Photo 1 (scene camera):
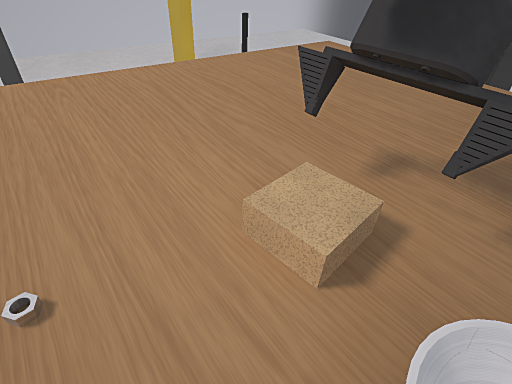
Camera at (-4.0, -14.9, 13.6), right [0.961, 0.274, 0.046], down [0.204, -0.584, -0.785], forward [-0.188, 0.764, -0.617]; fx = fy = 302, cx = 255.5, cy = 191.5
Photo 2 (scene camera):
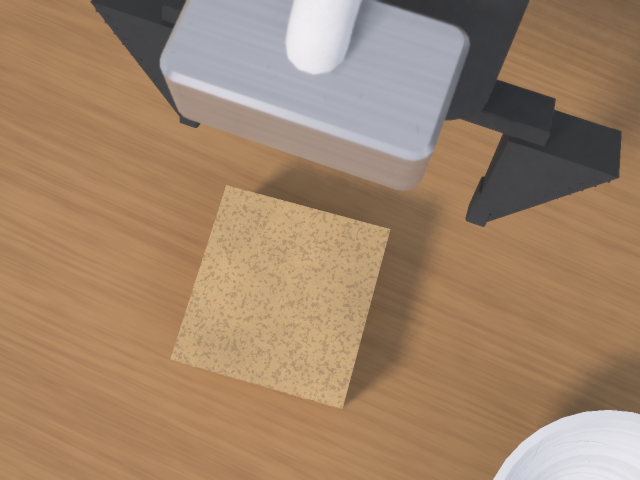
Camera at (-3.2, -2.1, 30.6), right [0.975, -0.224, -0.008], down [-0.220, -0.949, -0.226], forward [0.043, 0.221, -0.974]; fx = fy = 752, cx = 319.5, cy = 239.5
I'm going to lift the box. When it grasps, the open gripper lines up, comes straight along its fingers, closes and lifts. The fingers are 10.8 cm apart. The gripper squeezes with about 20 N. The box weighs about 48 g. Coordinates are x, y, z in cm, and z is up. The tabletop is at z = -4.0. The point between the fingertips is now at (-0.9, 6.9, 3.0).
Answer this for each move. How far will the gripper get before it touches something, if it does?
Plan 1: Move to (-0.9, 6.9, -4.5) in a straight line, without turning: About 6.8 cm
